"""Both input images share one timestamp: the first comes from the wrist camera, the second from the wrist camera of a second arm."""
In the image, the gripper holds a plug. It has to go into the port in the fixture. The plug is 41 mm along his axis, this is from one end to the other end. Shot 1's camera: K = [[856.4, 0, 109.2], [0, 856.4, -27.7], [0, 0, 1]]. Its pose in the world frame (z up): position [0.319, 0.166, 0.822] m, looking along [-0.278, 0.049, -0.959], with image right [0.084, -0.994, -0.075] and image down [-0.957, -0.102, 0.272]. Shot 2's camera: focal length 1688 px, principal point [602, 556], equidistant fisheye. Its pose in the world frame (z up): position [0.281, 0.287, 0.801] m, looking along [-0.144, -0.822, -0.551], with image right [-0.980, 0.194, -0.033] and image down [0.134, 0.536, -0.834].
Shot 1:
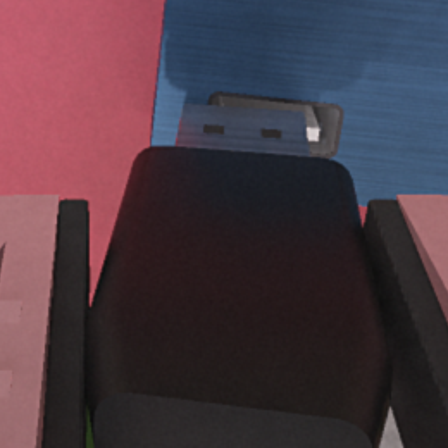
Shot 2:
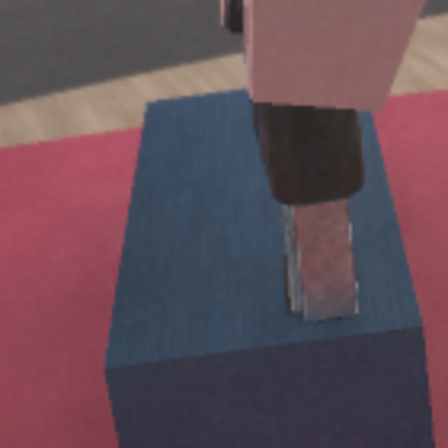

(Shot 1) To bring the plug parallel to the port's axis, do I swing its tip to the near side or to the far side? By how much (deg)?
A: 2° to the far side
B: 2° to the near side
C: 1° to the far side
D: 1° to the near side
B

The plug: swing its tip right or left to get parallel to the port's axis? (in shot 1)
Left

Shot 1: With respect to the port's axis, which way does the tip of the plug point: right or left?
Right

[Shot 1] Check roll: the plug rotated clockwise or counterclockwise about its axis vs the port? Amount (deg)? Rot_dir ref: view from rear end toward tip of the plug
Counterclockwise, 5°

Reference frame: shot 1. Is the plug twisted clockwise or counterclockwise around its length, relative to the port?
Counterclockwise

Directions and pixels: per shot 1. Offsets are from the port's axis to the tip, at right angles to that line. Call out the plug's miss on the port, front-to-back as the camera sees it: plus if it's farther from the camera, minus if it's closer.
-0.7 mm
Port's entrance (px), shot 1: [273, 125]
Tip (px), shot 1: [242, 127]
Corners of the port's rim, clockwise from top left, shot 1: [213, 94], [340, 108], [332, 155], [207, 141]
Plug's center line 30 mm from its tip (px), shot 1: [234, 322]
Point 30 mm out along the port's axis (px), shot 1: [321, 323]
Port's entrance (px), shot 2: [318, 279]
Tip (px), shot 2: [322, 286]
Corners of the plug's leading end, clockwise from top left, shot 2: [287, 258], [338, 250], [359, 316], [305, 325]
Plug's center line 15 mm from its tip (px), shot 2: [304, 124]
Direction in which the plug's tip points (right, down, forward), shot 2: [0.01, 0.78, 0.62]
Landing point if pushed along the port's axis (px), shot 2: [323, 293]
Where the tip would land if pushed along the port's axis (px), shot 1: [241, 124]

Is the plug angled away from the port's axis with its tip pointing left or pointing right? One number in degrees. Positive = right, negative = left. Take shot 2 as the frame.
0
